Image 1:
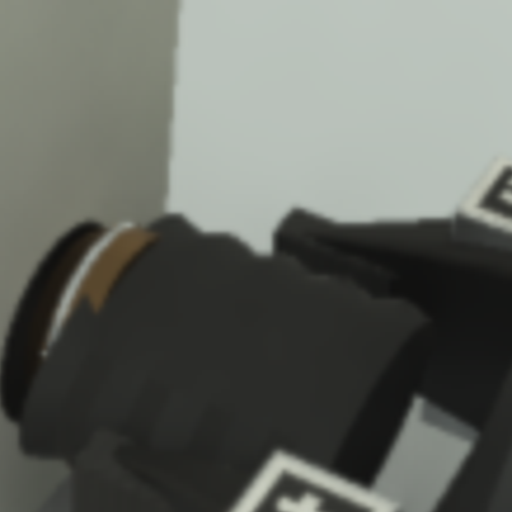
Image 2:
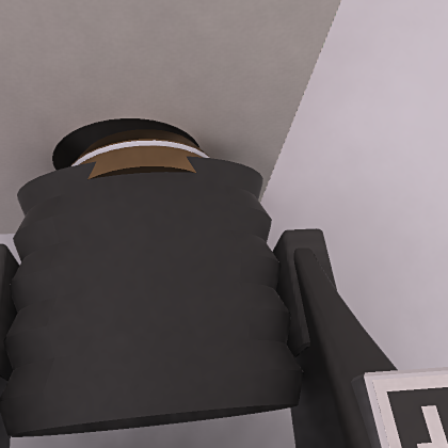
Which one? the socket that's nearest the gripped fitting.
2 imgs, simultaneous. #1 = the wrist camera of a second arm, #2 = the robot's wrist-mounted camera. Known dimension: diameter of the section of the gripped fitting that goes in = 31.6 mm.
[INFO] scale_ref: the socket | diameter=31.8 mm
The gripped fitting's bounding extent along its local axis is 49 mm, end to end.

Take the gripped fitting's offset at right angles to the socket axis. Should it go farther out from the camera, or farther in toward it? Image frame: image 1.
Farther in toward the camera, 2 mm.

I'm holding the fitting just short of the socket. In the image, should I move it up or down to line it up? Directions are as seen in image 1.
down
